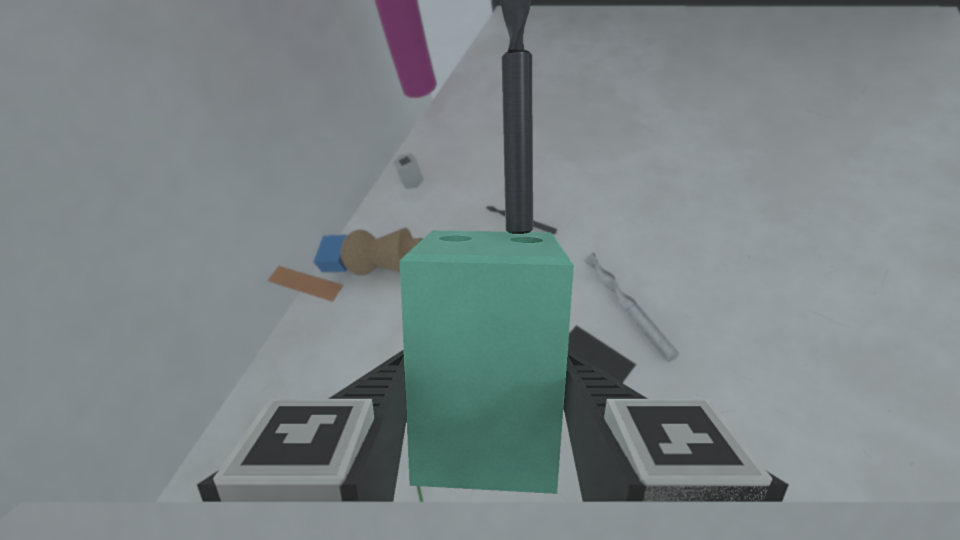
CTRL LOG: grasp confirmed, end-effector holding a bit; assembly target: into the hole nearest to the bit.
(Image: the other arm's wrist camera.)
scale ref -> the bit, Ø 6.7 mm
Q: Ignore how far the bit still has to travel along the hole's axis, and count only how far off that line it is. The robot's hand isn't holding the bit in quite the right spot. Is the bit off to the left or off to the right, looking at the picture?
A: It's off to the left.

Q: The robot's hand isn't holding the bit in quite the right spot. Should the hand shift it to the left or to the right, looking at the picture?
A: It should shift it to the right.

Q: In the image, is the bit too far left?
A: Yes

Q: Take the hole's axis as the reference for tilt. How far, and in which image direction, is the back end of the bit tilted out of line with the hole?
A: 3° to the left

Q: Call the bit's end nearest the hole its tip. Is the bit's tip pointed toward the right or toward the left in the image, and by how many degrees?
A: Toward the right, 3°

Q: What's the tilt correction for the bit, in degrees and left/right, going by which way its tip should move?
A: 3° left
